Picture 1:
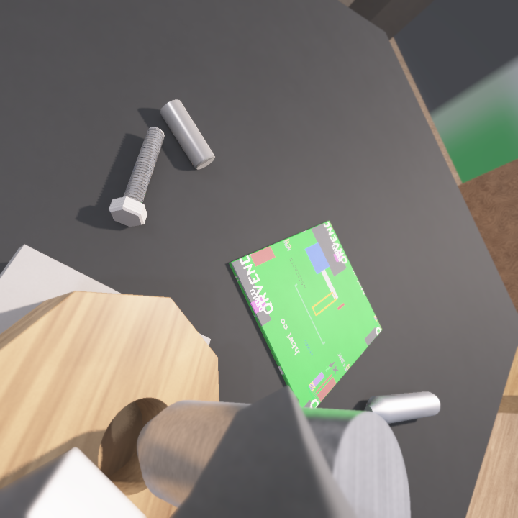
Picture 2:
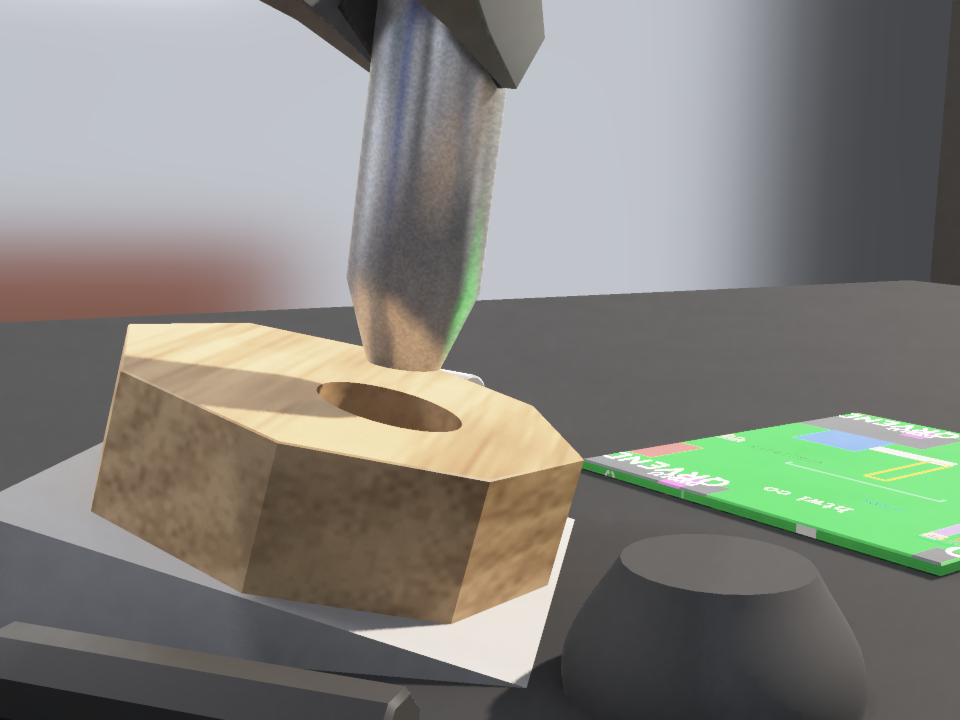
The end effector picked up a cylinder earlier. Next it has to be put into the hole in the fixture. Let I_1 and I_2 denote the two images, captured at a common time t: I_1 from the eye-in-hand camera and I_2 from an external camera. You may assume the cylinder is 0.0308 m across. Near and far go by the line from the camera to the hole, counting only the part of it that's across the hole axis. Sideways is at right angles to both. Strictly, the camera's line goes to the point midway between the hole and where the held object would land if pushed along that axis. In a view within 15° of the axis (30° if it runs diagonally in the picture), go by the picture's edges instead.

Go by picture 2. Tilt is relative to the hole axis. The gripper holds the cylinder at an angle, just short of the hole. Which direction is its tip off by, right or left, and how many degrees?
Right, 7 degrees
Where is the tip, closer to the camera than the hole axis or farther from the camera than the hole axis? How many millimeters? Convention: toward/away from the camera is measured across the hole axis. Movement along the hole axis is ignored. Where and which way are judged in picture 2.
Farther, 2 mm
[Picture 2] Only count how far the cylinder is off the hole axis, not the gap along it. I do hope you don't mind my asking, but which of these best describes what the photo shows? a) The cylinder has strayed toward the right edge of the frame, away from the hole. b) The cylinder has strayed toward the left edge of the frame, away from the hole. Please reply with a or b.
a
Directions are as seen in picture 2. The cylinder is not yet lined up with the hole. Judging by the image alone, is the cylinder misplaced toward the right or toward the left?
Toward the right
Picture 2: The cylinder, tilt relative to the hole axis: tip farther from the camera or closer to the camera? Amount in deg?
Closer, 1°
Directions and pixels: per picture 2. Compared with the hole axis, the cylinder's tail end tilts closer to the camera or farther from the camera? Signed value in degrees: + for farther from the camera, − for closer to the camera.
1
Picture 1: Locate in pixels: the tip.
(158, 440)
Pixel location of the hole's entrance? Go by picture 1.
(141, 443)
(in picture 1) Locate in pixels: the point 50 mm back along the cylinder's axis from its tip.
(241, 462)
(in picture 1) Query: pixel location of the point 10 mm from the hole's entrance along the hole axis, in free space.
(155, 447)
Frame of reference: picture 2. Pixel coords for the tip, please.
(403, 363)
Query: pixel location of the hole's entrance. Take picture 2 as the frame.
(389, 406)
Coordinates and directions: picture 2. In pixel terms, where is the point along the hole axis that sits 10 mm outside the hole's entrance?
(400, 365)
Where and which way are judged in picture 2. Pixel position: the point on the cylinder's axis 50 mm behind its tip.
(430, 146)
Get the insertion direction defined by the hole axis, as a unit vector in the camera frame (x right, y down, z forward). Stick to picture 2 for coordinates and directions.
[-0.26, 0.95, 0.19]
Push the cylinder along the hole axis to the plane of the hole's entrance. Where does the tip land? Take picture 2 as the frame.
(393, 404)
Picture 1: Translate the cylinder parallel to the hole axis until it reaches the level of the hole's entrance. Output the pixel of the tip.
(143, 437)
